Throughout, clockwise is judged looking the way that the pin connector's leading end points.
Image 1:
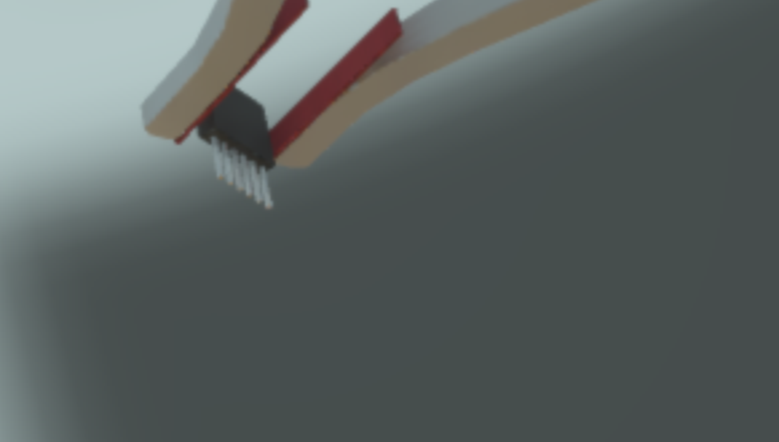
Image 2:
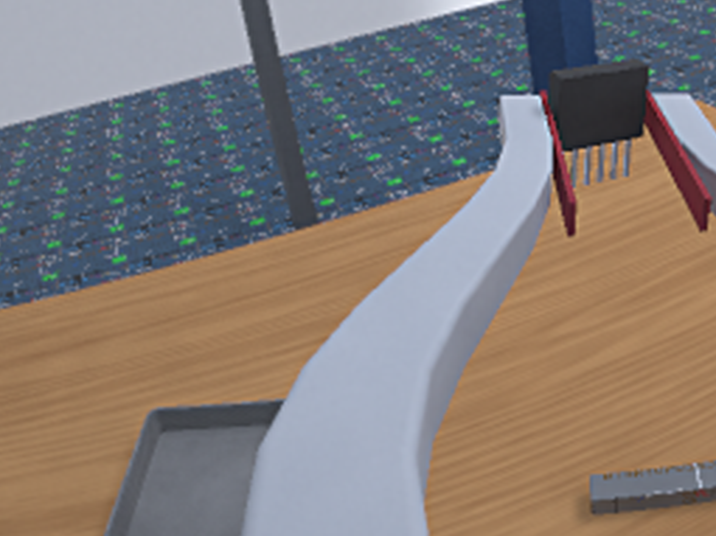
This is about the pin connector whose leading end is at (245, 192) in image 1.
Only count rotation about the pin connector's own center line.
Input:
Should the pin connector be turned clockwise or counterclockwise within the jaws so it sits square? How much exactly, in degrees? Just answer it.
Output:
Clockwise, 21°
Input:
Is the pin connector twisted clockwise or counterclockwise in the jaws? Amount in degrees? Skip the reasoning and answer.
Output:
Counterclockwise, 21°
